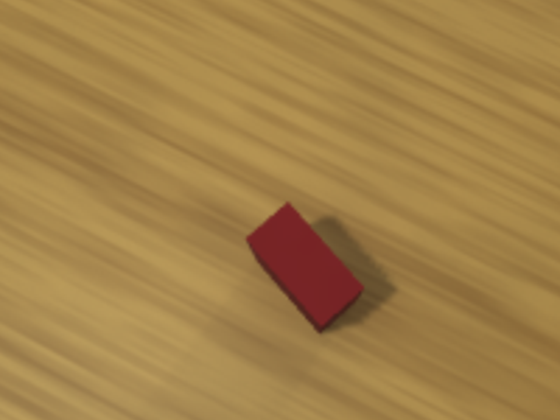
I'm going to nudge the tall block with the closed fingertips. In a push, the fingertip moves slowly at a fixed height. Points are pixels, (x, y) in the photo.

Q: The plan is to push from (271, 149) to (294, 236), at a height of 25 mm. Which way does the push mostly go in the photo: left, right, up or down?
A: down

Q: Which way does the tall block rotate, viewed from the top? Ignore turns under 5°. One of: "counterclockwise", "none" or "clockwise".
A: none
